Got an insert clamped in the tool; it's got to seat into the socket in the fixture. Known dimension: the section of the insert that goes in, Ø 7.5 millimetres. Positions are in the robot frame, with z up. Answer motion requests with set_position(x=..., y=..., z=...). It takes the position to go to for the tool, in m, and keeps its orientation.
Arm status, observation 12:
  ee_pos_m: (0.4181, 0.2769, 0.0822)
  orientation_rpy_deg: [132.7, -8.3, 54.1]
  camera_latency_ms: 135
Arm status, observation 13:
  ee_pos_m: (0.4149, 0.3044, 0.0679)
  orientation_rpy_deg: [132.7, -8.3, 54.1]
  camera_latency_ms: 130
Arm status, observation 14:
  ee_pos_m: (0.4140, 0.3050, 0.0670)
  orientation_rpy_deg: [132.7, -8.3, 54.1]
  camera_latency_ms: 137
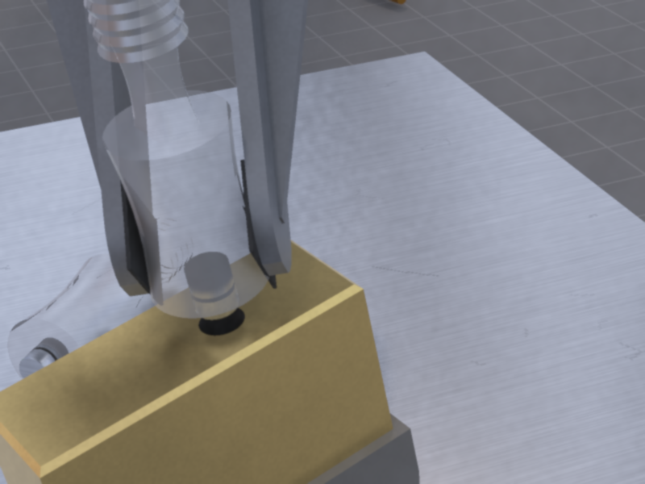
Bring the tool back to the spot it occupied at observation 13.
set_position(x=0.4149, y=0.3044, z=0.0679)
